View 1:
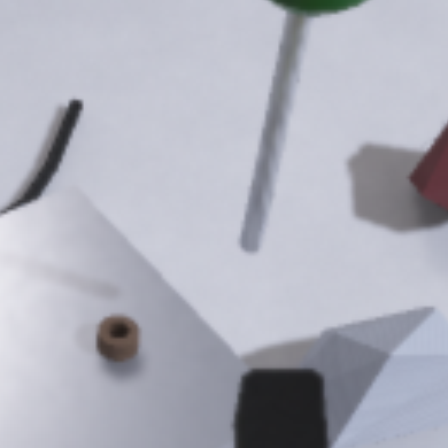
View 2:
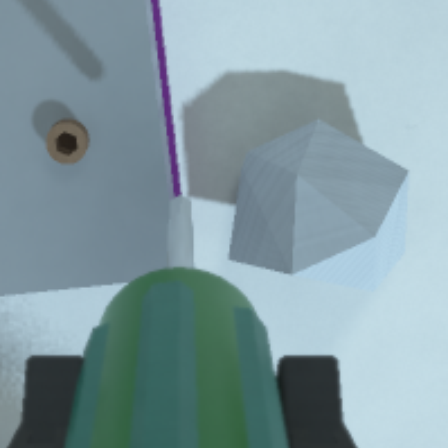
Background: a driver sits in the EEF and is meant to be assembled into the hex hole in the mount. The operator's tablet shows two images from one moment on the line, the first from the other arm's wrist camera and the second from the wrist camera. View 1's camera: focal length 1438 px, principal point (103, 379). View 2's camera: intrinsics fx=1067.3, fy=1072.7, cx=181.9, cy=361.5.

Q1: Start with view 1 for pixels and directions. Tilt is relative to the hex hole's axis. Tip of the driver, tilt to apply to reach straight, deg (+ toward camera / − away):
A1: 2°
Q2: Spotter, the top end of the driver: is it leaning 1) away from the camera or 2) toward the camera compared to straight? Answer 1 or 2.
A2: 2
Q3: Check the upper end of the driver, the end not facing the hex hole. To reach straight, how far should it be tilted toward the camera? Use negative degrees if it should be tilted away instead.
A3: -2°
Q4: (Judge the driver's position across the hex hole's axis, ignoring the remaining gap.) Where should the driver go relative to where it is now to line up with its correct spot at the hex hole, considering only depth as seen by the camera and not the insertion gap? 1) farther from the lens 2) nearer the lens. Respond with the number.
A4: 2
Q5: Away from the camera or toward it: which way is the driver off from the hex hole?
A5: away
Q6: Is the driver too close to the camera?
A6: No.
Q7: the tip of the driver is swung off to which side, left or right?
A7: left
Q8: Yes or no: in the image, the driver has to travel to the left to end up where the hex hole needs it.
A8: Yes
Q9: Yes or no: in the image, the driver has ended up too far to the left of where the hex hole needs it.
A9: No
